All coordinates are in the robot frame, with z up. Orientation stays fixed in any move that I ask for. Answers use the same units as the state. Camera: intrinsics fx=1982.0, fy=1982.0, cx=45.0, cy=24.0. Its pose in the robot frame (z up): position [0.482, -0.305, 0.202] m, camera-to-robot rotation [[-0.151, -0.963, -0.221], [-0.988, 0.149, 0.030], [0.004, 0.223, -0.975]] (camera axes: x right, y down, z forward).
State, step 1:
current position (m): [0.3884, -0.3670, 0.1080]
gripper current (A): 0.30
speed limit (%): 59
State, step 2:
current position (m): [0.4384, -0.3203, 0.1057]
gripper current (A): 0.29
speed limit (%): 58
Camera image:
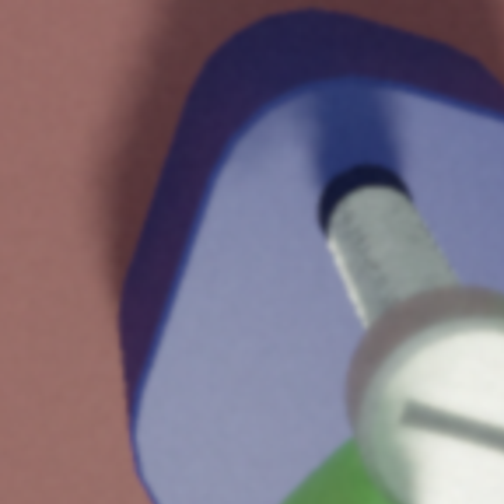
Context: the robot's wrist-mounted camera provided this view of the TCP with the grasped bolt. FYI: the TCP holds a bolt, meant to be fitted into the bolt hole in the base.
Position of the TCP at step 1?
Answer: [0.3884, -0.3670, 0.1080]
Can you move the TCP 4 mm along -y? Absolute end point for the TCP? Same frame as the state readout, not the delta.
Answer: [0.4384, -0.3243, 0.1057]
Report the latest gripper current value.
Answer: 0.29 A
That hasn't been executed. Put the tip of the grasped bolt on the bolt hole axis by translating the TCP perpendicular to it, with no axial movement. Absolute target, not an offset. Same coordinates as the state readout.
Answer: [0.4383, -0.3204, 0.1057]
